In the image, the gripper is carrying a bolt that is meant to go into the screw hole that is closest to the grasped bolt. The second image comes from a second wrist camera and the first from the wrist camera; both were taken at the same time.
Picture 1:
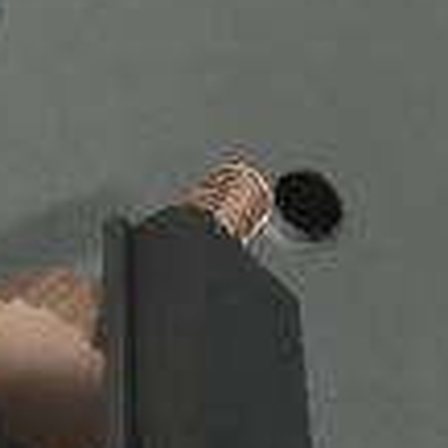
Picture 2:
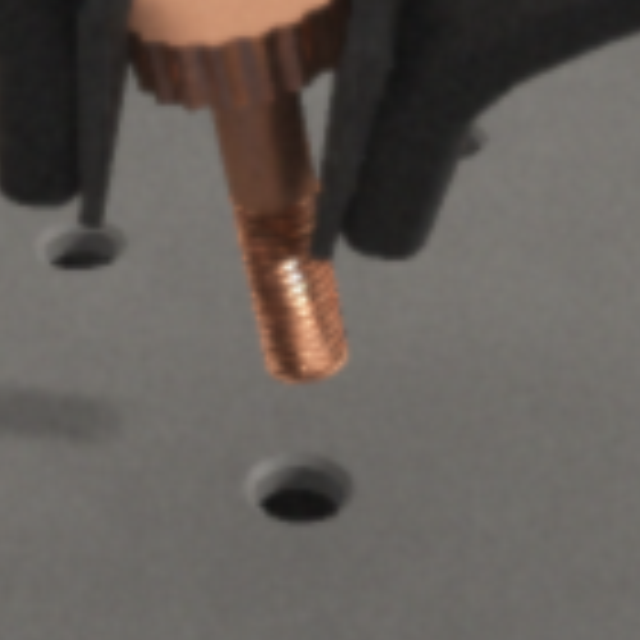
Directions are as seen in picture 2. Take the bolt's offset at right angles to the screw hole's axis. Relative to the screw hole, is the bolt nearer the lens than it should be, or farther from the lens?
Farther
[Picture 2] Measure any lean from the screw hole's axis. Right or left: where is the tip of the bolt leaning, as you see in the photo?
right
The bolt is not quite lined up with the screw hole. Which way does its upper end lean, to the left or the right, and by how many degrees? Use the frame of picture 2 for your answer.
To the left, 12°
